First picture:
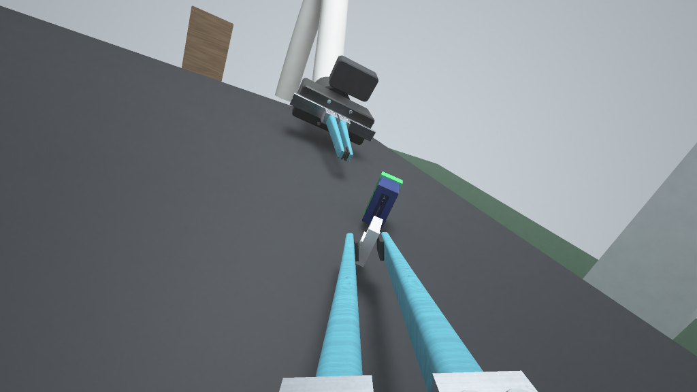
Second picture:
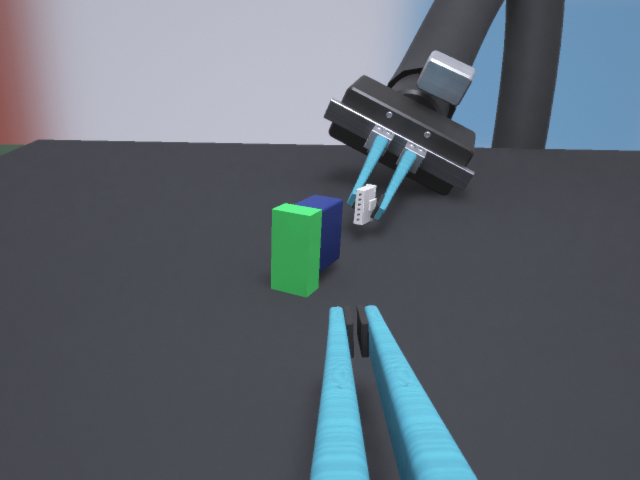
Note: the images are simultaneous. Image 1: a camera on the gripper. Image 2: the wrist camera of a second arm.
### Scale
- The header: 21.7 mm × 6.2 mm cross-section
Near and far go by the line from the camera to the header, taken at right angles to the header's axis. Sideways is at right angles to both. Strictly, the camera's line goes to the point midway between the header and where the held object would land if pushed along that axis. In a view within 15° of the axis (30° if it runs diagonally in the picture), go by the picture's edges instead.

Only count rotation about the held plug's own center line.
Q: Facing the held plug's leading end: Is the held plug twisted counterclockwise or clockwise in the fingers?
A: counterclockwise
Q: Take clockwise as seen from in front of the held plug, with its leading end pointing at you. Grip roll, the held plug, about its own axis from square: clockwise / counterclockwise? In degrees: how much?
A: counterclockwise, 23°
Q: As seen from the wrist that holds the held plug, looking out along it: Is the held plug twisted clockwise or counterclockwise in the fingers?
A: clockwise
